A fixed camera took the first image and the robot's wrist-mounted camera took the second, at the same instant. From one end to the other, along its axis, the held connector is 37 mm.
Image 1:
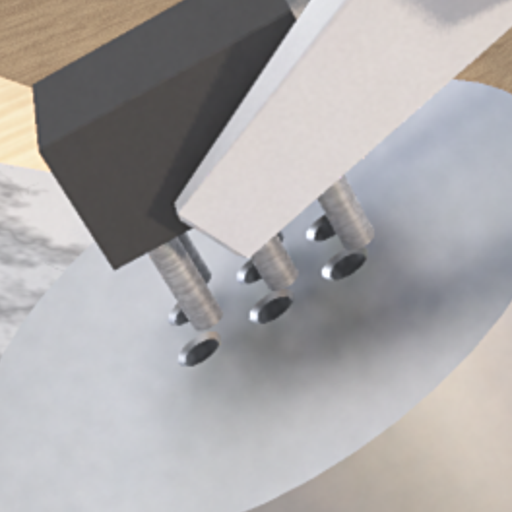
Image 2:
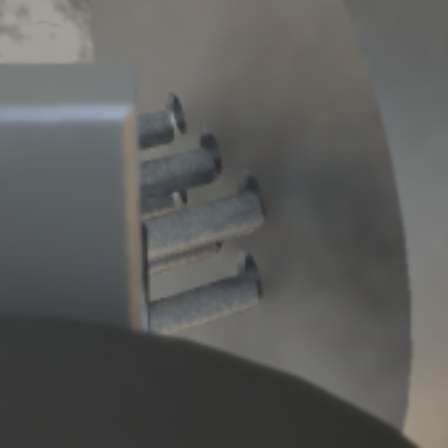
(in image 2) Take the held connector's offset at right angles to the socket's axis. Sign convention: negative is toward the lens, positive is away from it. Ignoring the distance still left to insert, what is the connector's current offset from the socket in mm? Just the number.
-3.1
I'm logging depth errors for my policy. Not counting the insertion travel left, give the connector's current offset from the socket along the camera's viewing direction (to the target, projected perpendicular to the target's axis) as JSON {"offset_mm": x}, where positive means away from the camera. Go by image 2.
{"offset_mm": -3.1}
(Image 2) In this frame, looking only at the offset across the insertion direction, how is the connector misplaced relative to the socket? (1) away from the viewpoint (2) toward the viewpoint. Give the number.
2
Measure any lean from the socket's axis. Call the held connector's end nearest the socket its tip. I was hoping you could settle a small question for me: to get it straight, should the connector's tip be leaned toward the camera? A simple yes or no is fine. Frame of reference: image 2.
Yes
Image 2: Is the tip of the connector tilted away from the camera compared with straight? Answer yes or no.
yes
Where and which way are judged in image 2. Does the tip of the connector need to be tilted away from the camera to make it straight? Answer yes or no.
no
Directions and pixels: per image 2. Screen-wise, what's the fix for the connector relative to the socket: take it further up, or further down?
Take it further up on the screen.
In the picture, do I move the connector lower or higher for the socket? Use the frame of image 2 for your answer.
Move it higher in the picture.
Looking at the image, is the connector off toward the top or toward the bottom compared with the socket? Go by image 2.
It's off toward the bottom of the image.
